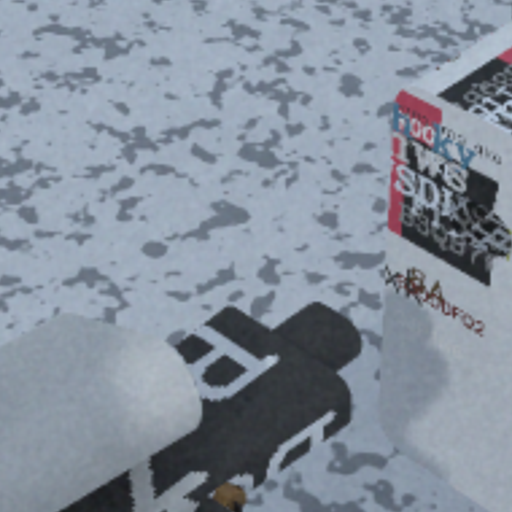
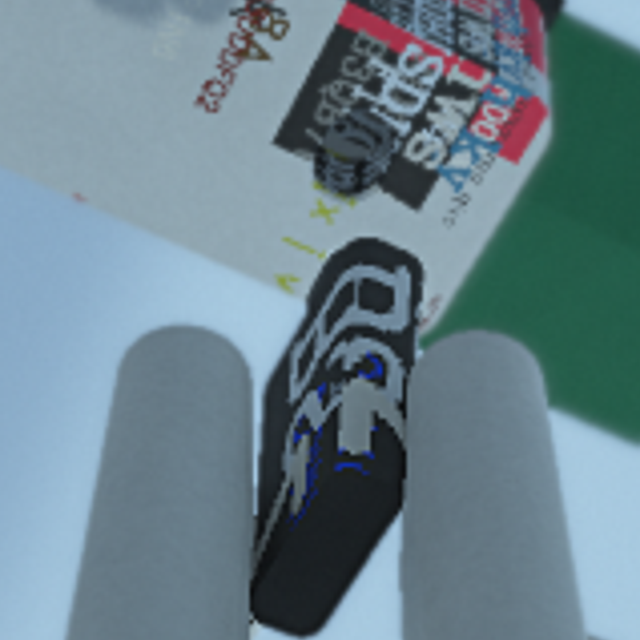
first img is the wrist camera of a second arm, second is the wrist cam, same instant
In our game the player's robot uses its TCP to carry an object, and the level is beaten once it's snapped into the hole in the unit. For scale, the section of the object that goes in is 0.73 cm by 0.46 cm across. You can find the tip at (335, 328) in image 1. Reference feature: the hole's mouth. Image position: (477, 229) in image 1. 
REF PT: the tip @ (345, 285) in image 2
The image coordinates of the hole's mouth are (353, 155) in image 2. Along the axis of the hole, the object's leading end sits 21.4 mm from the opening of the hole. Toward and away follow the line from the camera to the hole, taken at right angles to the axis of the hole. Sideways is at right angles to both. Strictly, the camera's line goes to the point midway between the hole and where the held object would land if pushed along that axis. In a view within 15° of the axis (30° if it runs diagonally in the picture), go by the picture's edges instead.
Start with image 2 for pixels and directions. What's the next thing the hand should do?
It's lined up and straight, so slide it straight in.
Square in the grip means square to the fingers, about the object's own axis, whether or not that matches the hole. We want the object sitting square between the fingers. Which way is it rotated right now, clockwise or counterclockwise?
Right now it's rotated clockwise, by 25°.
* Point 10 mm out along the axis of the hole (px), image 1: (415, 275)
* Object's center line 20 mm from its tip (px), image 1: (184, 438)
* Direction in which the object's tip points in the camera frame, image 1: [0.68, -0.38, 0.63]
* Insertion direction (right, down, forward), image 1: [0.67, -0.38, 0.63]
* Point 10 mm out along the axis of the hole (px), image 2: (348, 215)
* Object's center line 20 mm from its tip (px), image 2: (333, 439)
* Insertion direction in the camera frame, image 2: [0.03, -0.58, 0.81]
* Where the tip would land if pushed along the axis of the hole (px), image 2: (356, 151)
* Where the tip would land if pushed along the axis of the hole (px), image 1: (474, 227)
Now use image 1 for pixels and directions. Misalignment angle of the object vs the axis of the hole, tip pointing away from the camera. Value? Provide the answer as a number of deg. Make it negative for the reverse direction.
0
